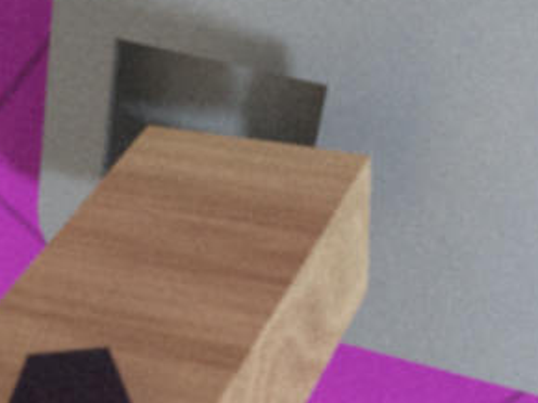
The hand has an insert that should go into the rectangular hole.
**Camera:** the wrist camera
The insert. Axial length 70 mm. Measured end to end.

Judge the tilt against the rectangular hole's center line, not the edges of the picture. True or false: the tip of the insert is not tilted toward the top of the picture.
False

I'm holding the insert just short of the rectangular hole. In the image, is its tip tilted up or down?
Up

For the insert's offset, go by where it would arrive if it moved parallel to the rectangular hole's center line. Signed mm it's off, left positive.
-11.6 mm

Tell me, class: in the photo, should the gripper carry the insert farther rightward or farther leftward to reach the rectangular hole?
It should carry it farther leftward.

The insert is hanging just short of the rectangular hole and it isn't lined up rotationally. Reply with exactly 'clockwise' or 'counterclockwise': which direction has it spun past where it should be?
counterclockwise

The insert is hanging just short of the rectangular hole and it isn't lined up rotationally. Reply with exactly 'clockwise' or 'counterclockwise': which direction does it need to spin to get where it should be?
clockwise

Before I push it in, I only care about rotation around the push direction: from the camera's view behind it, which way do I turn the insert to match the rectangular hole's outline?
Clockwise

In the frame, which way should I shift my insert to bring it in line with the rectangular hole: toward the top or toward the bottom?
top

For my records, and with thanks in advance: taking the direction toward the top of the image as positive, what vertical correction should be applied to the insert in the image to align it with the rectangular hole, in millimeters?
+3.9 mm

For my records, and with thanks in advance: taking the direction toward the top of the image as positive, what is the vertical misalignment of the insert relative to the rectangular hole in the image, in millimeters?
-3.9 mm

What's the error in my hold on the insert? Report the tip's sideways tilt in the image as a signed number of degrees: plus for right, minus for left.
6°

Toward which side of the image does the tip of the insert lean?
Right

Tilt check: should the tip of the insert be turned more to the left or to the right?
left
